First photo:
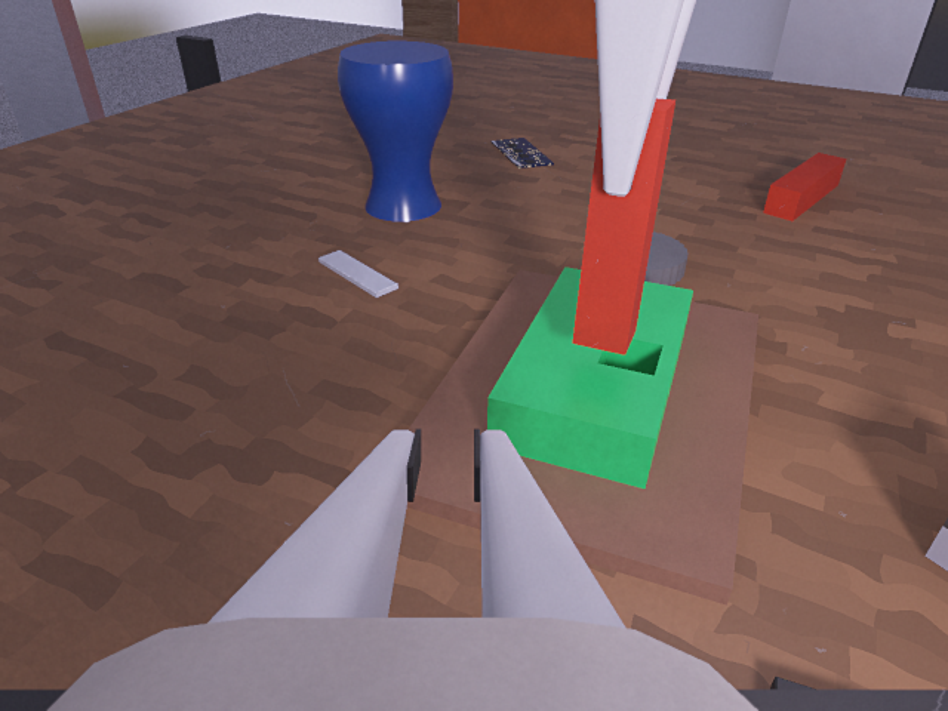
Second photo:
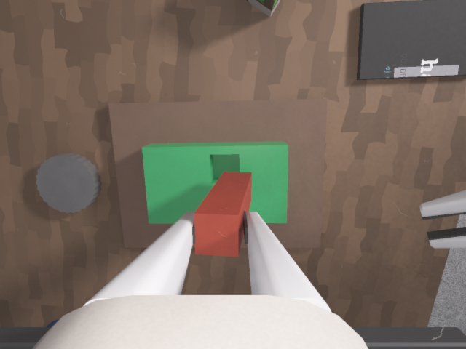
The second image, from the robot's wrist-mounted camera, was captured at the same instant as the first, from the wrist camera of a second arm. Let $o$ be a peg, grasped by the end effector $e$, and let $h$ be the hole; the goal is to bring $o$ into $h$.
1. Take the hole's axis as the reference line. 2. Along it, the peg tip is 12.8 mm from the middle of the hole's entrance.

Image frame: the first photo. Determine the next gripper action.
Swing the peg's rear end 5° nearer to the camera, pivoting on its tip. Shift the peg 11.8 mm to the right and 9.4 mm further from the camera. Then guide it straight in.
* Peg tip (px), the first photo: (604, 337)
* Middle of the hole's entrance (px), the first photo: (631, 354)
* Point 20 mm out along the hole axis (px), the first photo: (637, 314)
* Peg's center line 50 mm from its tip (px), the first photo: (621, 221)
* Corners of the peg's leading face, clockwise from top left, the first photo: (585, 320), (635, 331), (625, 355), (572, 343)
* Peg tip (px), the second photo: (237, 185)
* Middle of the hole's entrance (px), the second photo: (224, 168)
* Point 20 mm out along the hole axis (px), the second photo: (222, 174)
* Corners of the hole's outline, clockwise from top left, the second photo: (209, 154), (239, 154), (239, 183), (210, 183)
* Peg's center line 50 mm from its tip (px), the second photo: (228, 206)
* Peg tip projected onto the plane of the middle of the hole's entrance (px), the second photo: (238, 181)
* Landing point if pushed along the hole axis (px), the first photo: (601, 362)
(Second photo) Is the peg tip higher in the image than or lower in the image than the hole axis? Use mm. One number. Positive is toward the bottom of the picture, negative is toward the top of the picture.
+10.4
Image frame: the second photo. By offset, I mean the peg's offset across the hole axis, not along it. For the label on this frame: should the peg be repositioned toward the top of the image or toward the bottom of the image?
Top
